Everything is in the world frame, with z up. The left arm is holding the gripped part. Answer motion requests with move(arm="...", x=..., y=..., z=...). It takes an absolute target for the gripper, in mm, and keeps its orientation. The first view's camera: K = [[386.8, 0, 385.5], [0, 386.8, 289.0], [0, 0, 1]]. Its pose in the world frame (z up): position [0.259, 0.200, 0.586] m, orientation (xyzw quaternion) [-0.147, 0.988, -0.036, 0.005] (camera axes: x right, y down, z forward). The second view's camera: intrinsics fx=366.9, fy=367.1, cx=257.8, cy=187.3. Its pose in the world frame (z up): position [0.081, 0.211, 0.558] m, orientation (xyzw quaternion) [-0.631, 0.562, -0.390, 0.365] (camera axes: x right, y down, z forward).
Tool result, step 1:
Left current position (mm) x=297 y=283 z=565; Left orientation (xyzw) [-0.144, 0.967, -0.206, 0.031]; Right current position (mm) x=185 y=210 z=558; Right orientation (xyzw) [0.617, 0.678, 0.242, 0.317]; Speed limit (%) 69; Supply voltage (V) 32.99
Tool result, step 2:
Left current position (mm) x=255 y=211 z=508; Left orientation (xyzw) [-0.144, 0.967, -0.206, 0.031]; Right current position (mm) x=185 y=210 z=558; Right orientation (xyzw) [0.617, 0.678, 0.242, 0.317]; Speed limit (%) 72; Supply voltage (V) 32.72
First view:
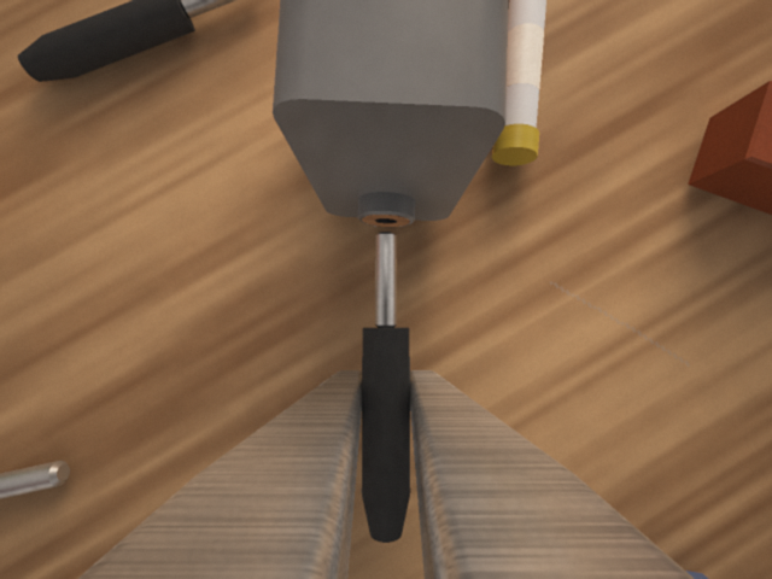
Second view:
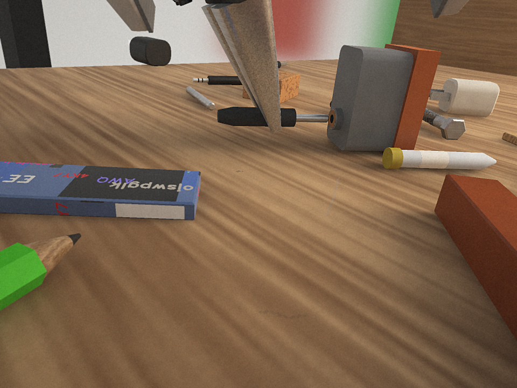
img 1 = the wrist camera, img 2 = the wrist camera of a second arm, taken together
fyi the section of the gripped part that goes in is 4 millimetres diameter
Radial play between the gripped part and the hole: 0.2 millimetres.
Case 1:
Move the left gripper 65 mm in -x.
move(arm="left", x=190, y=211, z=508)
